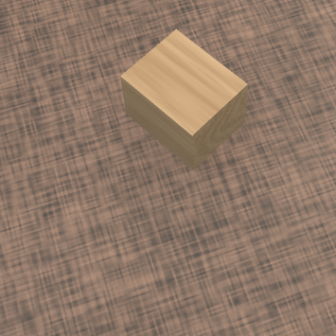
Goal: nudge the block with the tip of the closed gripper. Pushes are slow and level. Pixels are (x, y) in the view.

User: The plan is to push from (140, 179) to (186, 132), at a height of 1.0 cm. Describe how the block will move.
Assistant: It slides, and turns counterclockwise by about 25° (seen from above).
